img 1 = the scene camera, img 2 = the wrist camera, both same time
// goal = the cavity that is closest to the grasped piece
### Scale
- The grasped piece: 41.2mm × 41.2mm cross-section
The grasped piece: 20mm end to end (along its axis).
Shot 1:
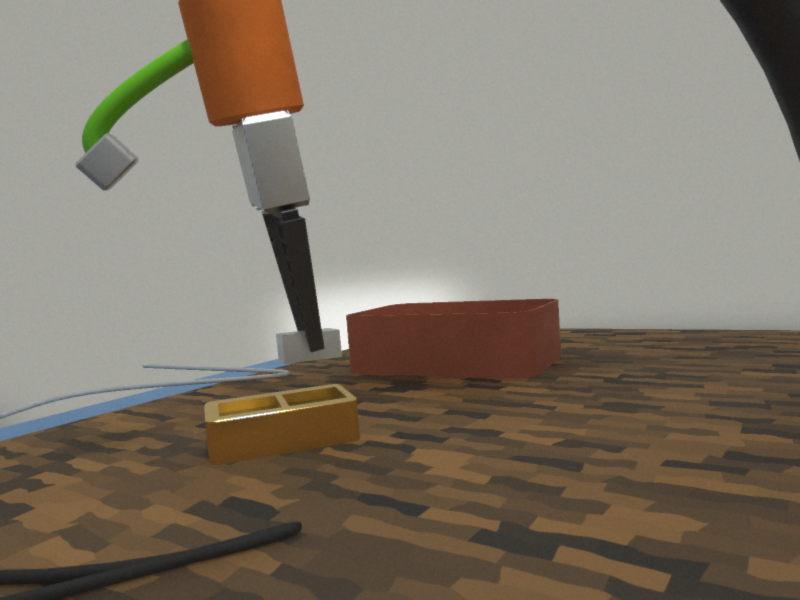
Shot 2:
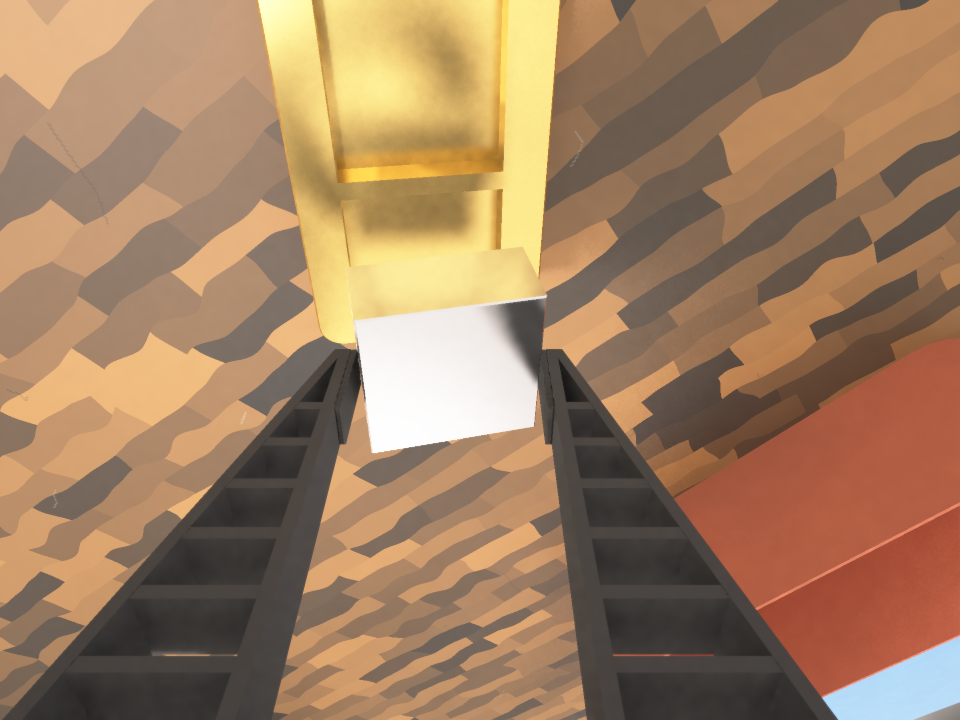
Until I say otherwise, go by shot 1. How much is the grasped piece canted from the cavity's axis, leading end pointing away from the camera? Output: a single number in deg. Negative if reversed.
-4
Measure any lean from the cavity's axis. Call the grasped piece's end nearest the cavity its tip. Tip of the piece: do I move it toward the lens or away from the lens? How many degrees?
Away from the lens, 4°
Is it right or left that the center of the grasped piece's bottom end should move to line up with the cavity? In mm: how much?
0.5 mm right
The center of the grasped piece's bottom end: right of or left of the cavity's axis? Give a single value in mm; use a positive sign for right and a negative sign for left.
-0.5
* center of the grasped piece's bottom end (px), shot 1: [309, 358]
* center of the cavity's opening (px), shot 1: [313, 395]
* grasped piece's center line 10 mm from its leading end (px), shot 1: [308, 345]
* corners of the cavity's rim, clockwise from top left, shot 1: [281, 394], [335, 386], [347, 397], [289, 406]
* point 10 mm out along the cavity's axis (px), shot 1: [312, 382]
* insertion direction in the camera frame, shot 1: [0.08, 0.99, 0.08]
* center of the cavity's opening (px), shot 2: [426, 262]
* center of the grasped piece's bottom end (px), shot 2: [438, 325]
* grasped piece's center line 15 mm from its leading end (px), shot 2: [449, 365]
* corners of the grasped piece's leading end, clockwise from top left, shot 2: [345, 266], [522, 245], [514, 374], [363, 396]
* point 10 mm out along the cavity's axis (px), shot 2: [430, 283]
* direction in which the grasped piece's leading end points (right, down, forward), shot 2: [-0.23, -0.65, 0.72]
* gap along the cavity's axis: 28.6 mm
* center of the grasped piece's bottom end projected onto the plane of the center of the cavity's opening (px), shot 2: [426, 261]
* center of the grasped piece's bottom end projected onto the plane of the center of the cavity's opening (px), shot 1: [312, 396]
